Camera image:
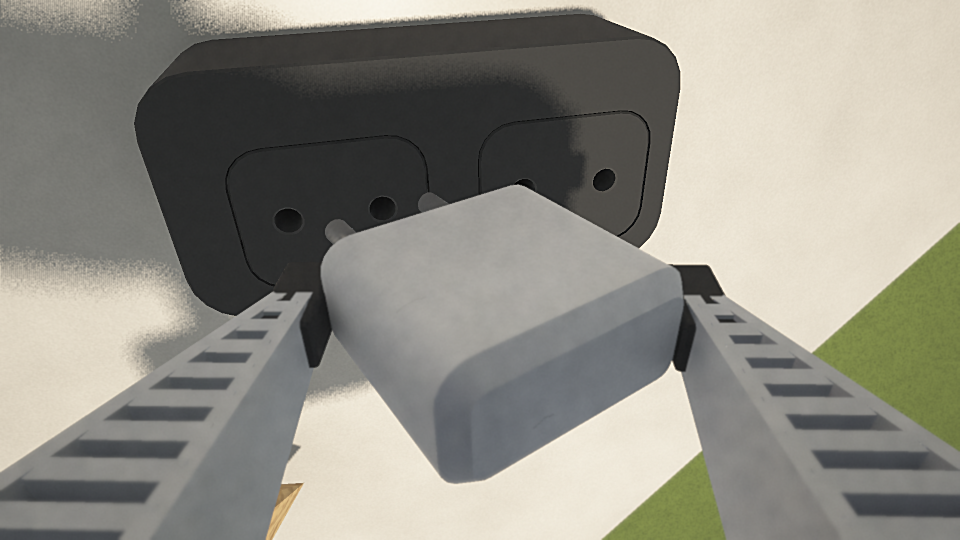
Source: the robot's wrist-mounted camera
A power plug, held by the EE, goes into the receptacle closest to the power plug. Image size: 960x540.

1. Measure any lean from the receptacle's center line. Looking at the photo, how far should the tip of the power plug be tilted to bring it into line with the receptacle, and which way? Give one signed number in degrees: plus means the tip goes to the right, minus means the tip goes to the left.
20°
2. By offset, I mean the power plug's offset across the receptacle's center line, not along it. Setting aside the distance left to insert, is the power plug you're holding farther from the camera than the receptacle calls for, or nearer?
Nearer
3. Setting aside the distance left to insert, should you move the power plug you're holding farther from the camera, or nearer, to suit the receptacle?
Farther
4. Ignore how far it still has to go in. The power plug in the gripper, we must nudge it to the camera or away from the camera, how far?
Away from the camera, 4 mm.
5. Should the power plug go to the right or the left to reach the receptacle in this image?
The left
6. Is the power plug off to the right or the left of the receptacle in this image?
The right
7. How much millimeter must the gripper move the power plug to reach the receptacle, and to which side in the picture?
9 mm to the left
